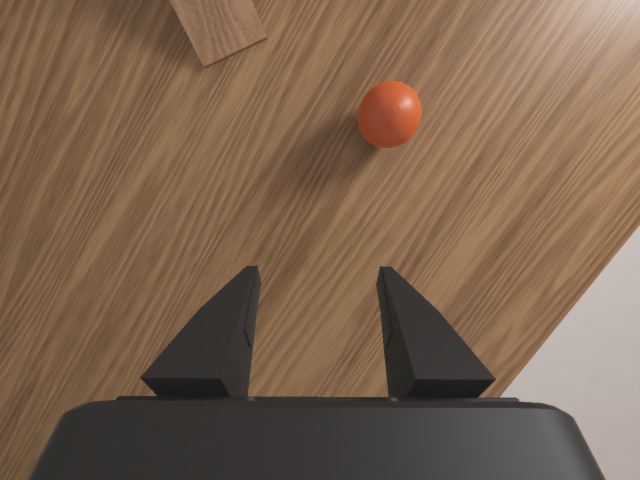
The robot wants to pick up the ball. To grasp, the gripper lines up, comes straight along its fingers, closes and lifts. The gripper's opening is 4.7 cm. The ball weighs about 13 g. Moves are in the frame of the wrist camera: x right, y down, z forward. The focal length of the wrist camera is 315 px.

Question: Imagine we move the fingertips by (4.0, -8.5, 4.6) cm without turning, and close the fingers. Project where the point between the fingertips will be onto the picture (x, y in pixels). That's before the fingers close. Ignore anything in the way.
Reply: (392, 108)

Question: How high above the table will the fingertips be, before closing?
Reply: 2.3 cm

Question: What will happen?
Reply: It's held firmly, and lifts cleanly.
